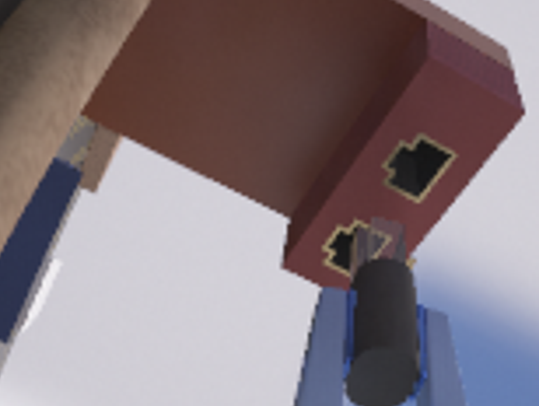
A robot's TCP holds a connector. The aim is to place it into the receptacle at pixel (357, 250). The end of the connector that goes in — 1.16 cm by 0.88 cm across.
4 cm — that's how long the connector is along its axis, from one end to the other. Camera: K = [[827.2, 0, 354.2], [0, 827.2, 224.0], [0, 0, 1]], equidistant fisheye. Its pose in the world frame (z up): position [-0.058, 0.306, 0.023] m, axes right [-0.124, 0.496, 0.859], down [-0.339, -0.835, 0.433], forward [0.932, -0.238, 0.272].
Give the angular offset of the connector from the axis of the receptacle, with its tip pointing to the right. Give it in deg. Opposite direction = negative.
-0.9
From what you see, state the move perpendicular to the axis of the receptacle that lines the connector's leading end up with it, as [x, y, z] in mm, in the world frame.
[2.7, -8.2, -0.7]
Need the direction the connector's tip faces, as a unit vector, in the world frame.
[0.96, 0.29, 0.00]
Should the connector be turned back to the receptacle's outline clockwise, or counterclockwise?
clockwise
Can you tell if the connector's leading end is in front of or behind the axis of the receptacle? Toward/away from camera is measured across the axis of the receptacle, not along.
In front
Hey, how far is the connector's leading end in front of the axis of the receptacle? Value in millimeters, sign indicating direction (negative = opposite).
7.2
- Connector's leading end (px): (380,242)
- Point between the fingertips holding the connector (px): (381,310)
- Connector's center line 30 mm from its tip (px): (381,341)
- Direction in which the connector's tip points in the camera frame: [0.02, -0.57, 0.82]
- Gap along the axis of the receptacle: 6.2 mm
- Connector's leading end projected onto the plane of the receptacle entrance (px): (381,224)
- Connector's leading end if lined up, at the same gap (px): (356,268)
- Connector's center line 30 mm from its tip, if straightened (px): (378,344)
